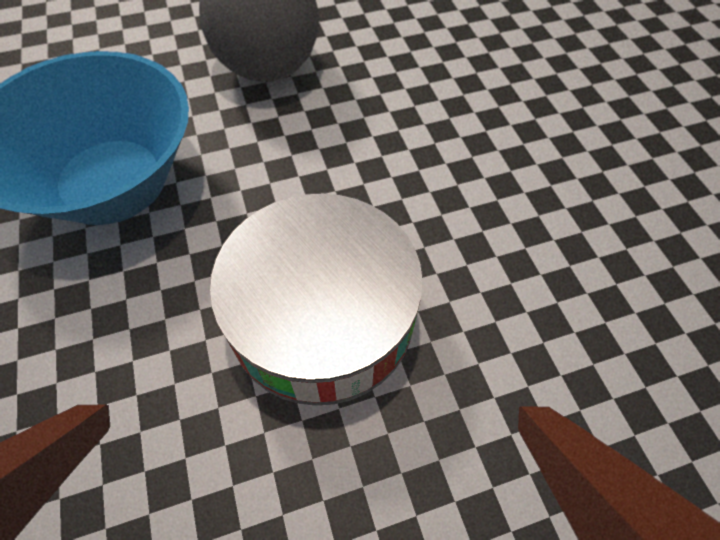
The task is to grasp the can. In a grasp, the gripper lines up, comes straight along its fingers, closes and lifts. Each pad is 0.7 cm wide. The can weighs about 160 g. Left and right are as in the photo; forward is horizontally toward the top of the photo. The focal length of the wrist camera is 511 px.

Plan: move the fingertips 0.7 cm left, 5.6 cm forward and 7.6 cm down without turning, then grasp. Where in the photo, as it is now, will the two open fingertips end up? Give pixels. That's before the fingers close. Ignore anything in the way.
(201, 327) and (430, 328)

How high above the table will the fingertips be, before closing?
1.9 cm

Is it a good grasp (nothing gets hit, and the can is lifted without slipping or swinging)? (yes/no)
yes

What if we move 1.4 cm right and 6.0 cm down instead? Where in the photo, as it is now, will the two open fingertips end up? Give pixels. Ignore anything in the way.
(227, 463) and (511, 464)

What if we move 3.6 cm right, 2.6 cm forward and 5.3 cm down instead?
(295, 380) and (568, 381)

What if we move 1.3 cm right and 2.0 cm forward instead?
(180, 337) and (556, 339)
